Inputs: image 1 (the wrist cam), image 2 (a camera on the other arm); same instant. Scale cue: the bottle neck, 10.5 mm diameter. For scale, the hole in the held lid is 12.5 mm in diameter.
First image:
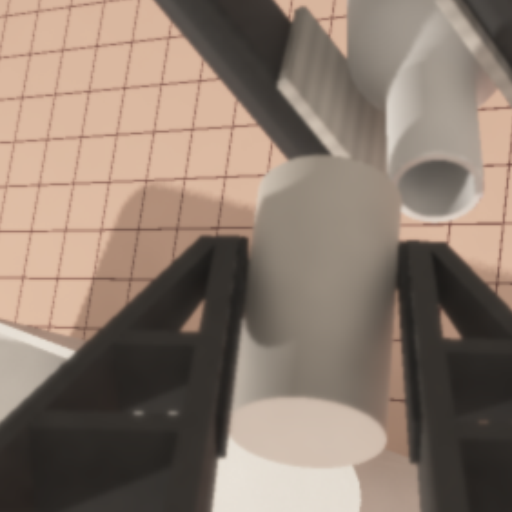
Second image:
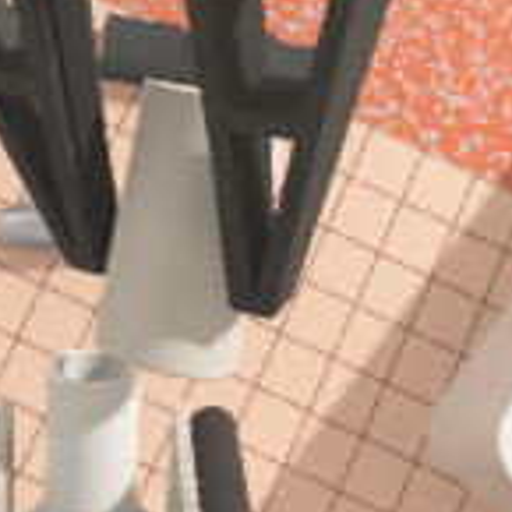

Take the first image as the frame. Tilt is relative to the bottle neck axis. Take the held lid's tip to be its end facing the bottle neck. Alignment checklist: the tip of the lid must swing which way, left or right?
left
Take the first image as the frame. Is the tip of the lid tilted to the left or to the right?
The tip is tilted to the right.
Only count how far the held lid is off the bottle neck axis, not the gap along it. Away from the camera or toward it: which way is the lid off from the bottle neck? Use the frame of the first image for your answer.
toward
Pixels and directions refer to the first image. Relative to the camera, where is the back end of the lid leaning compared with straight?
Away from the camera
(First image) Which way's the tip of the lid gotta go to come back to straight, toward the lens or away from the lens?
Away
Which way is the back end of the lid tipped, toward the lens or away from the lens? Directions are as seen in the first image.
Away from the lens
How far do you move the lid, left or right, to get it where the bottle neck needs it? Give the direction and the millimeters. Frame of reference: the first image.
11.4 mm right
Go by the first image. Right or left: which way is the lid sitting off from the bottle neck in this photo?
left
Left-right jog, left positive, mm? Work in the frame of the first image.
-11.4 mm
